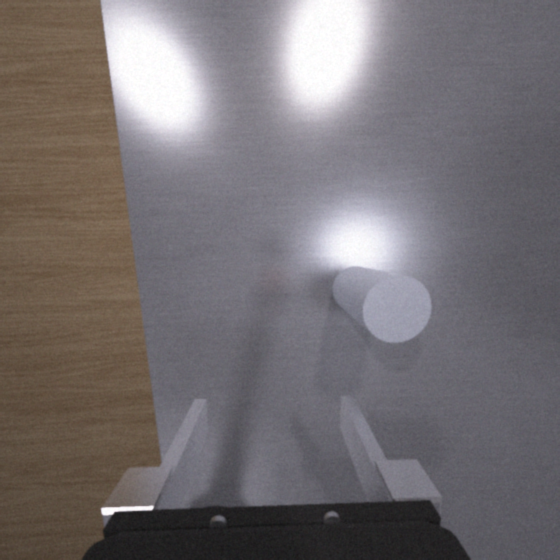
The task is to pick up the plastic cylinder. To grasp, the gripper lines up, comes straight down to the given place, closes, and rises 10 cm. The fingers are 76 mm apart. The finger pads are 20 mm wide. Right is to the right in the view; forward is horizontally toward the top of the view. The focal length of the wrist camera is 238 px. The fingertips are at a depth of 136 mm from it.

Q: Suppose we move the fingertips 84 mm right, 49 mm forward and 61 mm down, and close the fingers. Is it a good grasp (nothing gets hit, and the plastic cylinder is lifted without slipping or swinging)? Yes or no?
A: Yes
